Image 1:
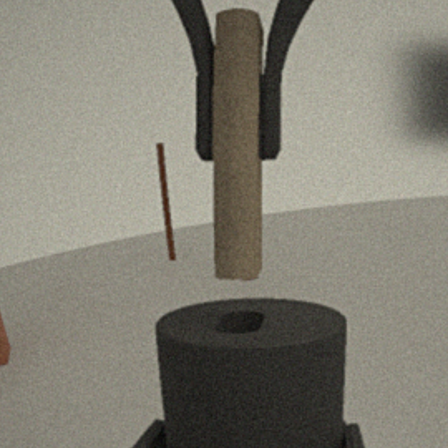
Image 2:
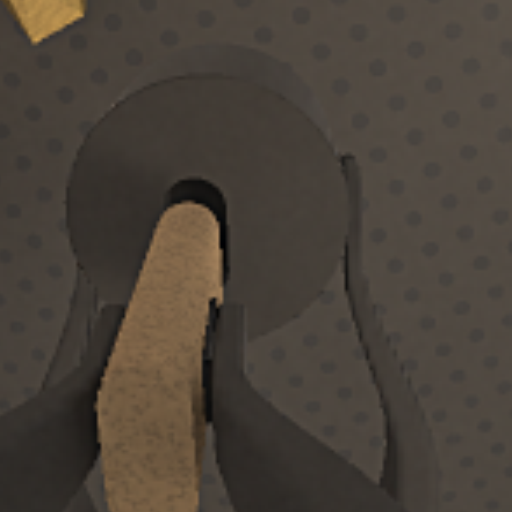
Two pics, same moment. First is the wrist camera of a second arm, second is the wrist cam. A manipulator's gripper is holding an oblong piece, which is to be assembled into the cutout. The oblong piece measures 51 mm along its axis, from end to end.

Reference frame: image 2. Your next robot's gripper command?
It's lined up and straight, so guide it straight in.
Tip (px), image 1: (239, 272)
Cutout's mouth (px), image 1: (240, 321)
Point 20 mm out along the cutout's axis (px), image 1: (239, 224)
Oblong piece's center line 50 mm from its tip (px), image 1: (240, 30)
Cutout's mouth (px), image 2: (195, 240)
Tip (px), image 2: (190, 265)
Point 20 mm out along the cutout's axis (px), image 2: (184, 288)
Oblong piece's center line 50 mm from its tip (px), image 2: (149, 446)
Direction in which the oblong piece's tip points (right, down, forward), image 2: [-0.01, -0.23, 0.97]
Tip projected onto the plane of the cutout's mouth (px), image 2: (195, 241)
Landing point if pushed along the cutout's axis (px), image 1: (240, 321)
